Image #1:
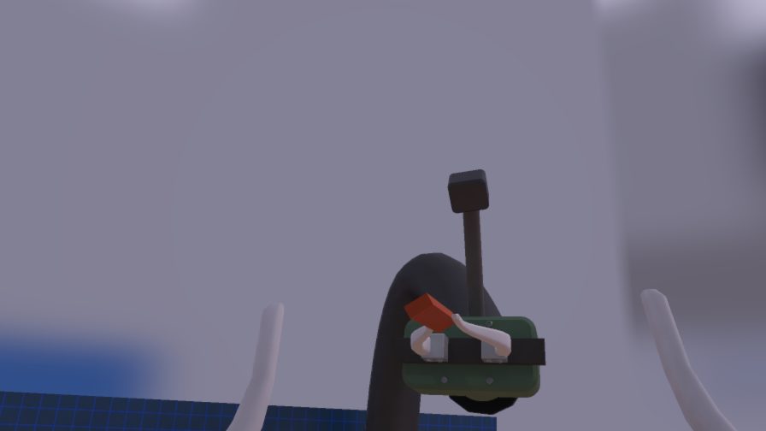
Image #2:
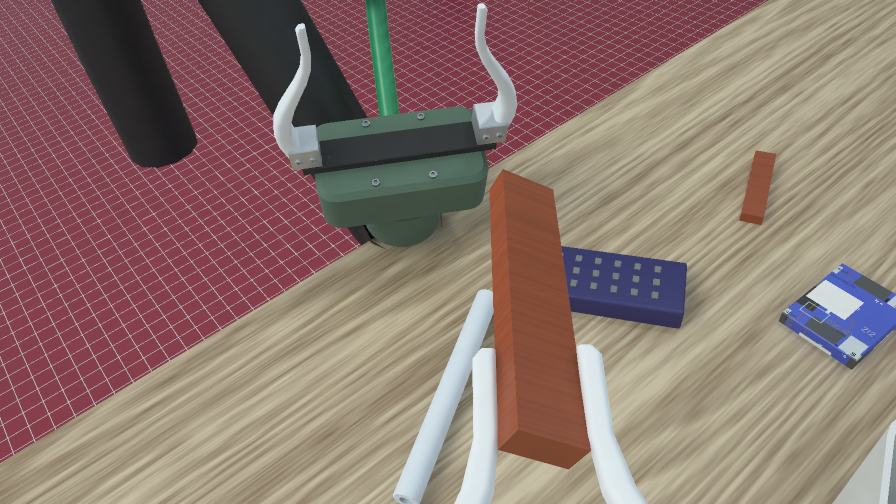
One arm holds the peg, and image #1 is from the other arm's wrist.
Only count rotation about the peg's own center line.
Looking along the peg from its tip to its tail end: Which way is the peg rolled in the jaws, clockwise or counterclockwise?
counterclockwise

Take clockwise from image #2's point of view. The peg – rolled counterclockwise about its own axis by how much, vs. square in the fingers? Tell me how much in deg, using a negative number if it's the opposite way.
-30
